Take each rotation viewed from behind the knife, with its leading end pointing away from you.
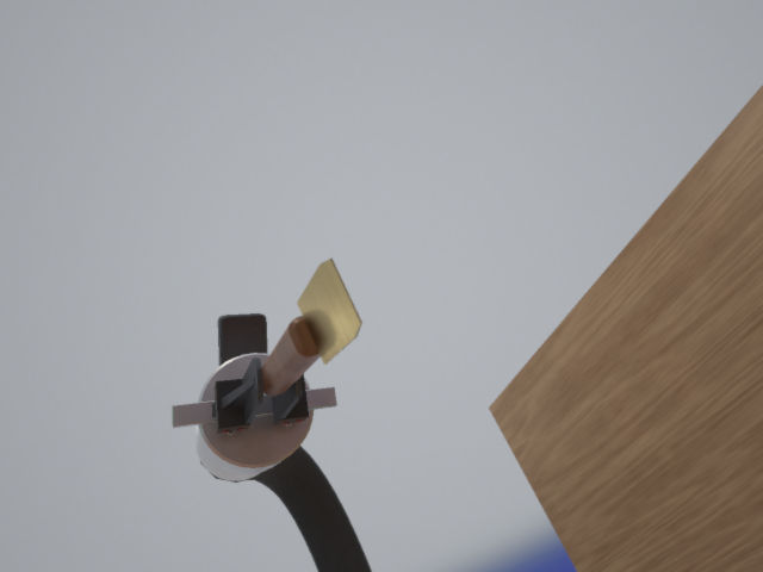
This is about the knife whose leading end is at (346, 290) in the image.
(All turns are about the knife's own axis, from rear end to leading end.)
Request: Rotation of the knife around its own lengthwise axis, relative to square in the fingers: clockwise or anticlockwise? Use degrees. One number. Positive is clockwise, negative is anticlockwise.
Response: +17
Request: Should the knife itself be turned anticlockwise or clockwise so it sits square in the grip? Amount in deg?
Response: 17° anticlockwise
